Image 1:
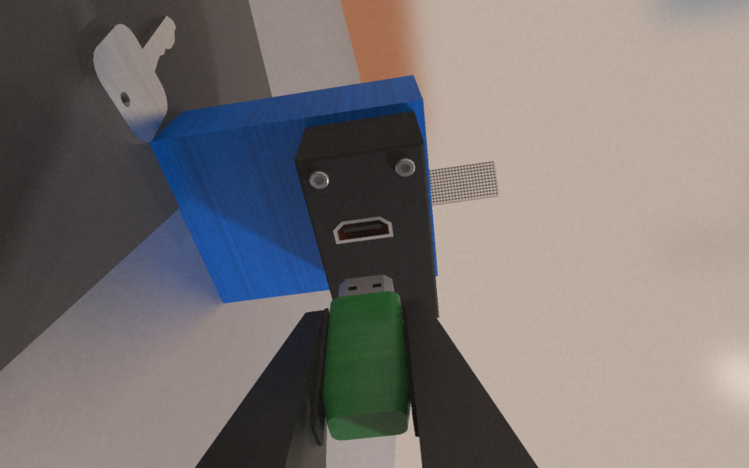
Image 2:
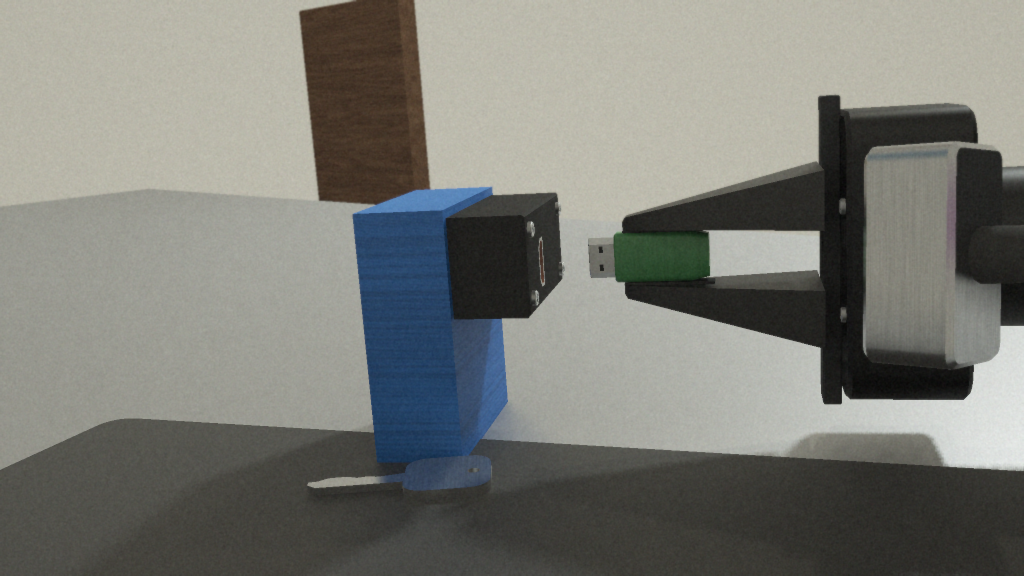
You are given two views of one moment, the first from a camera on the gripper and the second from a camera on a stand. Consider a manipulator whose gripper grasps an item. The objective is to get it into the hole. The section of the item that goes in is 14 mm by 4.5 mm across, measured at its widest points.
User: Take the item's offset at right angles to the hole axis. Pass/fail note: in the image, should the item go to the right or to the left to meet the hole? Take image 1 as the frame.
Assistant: To the left

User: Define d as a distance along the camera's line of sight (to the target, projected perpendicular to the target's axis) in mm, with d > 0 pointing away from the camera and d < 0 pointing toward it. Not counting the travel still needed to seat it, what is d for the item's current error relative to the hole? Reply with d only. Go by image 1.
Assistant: 6.4

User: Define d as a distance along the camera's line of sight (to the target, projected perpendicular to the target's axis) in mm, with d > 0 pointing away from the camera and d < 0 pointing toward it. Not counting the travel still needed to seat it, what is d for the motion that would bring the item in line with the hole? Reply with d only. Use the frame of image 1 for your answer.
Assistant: -6.4
